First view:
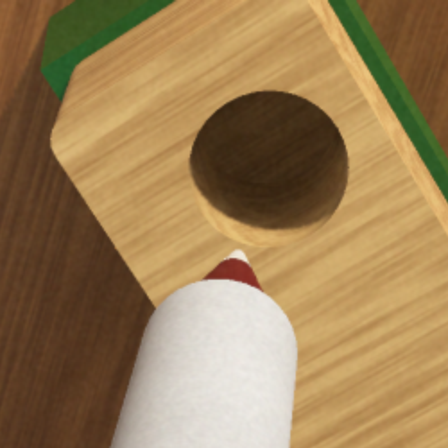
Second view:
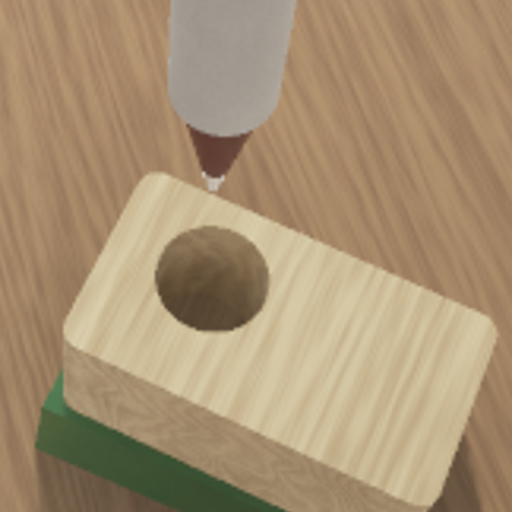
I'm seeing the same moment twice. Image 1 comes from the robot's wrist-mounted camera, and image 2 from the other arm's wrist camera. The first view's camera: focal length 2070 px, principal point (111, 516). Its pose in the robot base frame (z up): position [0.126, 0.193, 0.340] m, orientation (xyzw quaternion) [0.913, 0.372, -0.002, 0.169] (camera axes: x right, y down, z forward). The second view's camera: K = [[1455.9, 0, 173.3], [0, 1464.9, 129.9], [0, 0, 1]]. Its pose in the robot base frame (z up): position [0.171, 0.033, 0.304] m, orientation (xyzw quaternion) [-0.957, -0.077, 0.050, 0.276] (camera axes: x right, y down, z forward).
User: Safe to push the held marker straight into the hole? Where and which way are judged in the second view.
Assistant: No. Tilt the held marker's tail end 2° right and 2° away from the camera, pivoting on its leading end. Move the held marker 3.2 mm right and 2.5 mm away from the camera. Then guide it straight in.
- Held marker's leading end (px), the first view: (237, 256)
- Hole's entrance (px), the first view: (268, 170)
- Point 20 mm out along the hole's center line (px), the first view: (270, 211)
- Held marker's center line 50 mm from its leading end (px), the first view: (207, 415)
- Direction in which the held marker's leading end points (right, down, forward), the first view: [0.11, -0.41, 0.90]
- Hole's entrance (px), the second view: (212, 278)
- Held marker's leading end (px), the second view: (212, 186)
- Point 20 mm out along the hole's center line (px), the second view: (222, 232)
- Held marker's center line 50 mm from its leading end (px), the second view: (230, 21)
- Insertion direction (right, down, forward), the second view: [-0.07, 0.49, 0.87]
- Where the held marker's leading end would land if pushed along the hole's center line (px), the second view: (193, 286)
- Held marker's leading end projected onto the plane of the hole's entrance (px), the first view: (238, 166)
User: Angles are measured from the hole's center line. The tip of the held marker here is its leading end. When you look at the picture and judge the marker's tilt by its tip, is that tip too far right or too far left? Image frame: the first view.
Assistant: The tip is too far right.
